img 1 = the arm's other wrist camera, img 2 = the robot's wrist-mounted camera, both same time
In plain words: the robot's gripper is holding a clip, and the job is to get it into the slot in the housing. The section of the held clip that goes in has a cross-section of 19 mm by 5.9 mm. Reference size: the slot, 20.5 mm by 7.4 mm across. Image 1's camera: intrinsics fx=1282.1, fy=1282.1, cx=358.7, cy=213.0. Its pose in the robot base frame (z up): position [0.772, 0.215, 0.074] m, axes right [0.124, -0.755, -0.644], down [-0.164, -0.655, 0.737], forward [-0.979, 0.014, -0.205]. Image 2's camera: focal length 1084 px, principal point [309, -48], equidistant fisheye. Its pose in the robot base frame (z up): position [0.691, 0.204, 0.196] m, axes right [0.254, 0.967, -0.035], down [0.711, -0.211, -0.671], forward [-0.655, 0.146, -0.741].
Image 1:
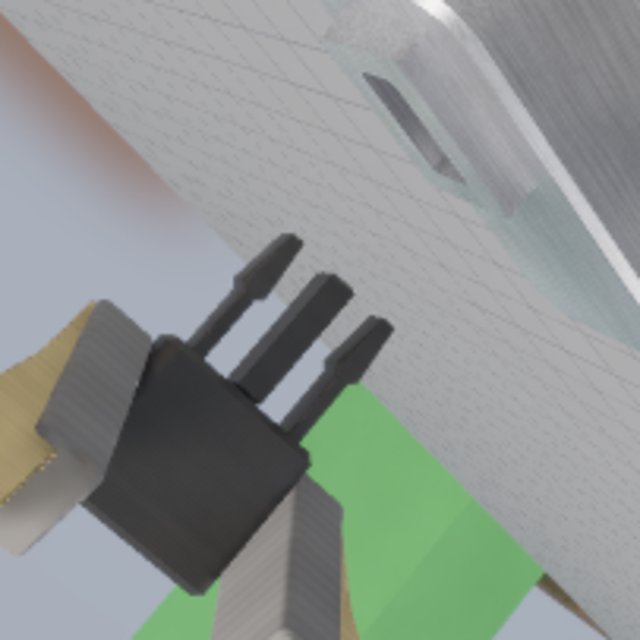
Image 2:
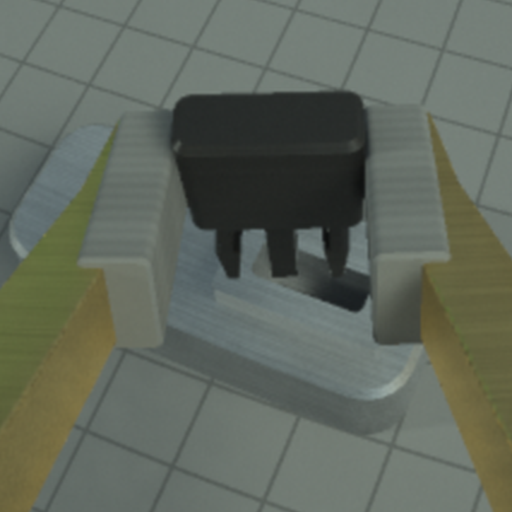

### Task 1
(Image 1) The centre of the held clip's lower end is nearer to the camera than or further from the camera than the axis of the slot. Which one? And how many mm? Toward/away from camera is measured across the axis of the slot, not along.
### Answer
Nearer, 7 mm
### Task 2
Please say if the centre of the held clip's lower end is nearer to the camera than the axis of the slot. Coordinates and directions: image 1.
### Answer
Yes
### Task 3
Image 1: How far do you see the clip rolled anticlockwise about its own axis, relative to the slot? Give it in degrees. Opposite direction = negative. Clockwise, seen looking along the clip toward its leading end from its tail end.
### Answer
24
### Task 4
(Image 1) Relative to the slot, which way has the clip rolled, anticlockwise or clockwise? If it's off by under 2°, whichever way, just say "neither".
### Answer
Anticlockwise
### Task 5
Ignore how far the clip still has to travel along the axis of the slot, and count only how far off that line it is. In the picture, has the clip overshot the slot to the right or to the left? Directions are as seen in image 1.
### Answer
It has overshot to the right.
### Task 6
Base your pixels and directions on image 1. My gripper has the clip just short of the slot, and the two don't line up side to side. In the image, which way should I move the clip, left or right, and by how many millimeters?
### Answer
Left, 5 mm
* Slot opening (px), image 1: [415, 129]
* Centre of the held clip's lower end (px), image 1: [338, 280]
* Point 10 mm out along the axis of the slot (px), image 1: [365, 186]
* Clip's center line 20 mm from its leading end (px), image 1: [228, 408]
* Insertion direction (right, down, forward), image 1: [0.64, -0.74, 0.20]
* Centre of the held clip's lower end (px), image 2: [285, 260]
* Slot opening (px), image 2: [312, 275]
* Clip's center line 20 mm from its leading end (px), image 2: [277, 195]
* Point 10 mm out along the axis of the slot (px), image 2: [310, 249]
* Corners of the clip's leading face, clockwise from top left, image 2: [228, 243], [342, 241], [343, 277], [227, 279]
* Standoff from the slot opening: 23 mm
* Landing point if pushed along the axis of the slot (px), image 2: [292, 319]
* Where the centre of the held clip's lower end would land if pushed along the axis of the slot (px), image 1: [456, 144]
